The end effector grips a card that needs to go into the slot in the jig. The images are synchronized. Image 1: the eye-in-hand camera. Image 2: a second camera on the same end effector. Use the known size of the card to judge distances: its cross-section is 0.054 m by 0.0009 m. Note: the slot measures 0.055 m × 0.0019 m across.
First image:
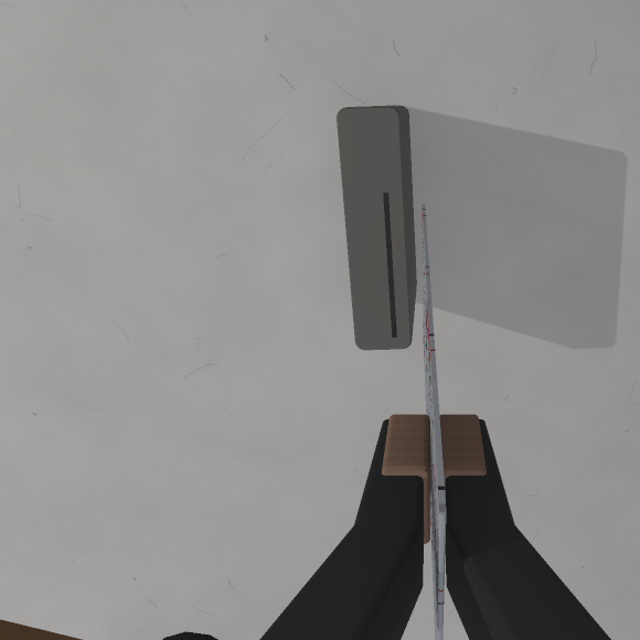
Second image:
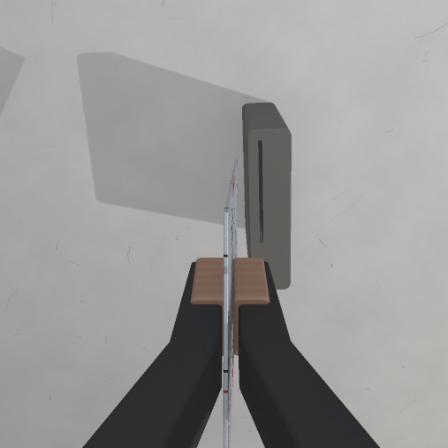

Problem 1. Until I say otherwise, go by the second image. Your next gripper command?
Tilt the card's back end 15° away from the camera, pivoting on its tip. Shift the card 12.7 mm right and 1.5 mm toward the camera. Then slide it straight in.
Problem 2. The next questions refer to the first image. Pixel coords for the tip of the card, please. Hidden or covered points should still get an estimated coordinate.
[424, 279]
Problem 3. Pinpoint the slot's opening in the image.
[390, 268]
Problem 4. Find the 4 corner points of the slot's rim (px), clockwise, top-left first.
[383, 194], [388, 193], [397, 336], [391, 336]
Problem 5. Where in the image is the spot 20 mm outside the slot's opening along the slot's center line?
[384, 289]
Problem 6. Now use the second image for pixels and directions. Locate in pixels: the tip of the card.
[236, 219]
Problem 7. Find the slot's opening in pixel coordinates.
[260, 193]
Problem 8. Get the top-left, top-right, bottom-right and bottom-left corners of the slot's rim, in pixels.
[258, 141], [262, 141], [263, 241], [259, 241]
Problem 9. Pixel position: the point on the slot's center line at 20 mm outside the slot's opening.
[265, 215]
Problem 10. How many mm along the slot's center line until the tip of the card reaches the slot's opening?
18.7 mm
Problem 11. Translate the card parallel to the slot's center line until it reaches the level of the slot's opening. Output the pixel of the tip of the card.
[235, 198]
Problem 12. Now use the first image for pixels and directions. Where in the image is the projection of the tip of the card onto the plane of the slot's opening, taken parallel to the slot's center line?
[425, 260]
